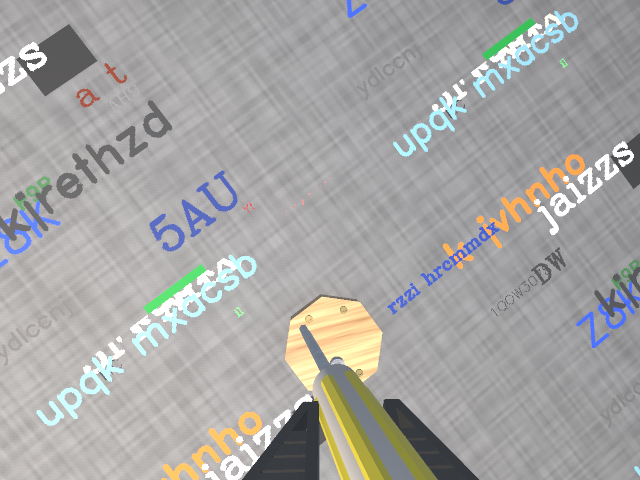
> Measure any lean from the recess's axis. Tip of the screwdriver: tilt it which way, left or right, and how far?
6° to the right

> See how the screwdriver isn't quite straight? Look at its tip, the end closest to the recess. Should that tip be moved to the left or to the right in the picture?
Right

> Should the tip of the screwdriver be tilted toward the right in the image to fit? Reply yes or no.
yes

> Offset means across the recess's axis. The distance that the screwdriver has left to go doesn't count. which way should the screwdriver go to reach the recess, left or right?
right

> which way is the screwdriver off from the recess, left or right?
left

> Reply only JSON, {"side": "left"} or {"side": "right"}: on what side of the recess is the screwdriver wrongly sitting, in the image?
{"side": "left"}

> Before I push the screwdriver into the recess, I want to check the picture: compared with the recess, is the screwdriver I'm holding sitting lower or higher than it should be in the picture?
higher

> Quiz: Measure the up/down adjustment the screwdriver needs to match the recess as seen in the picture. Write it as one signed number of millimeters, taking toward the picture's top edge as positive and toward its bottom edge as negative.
-26.7 mm

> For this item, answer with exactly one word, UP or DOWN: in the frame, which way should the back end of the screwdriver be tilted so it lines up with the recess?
UP

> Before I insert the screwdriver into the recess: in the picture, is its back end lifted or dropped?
Dropped
